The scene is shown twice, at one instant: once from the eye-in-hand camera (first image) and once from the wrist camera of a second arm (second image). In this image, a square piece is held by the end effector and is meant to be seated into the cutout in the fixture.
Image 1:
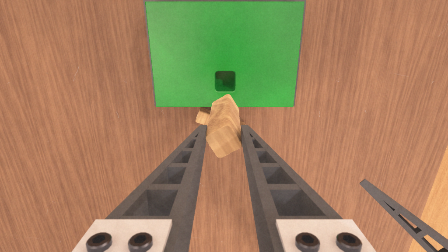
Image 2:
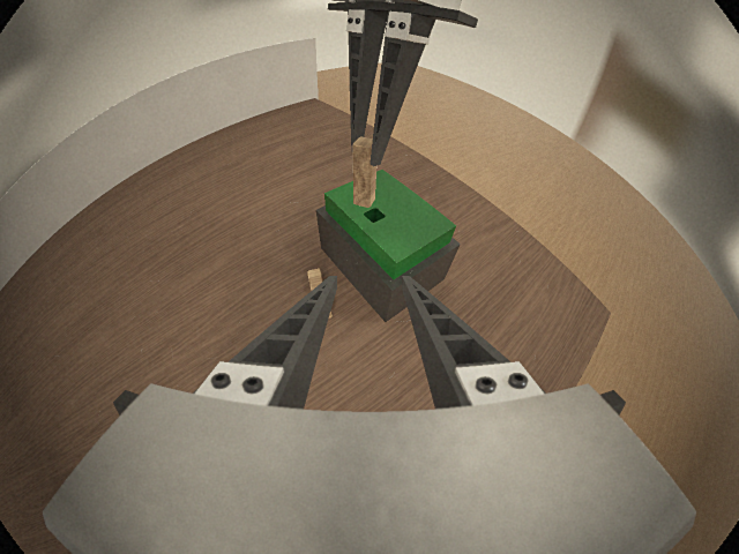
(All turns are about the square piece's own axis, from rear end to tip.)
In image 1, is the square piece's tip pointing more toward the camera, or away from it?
away

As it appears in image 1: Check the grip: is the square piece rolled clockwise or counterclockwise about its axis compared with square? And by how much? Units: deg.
counterclockwise, 31°

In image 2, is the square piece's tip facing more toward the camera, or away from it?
away

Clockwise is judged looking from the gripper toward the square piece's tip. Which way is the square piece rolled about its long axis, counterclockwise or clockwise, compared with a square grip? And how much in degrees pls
counterclockwise, 31°

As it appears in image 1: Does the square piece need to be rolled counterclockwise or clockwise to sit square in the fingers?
clockwise
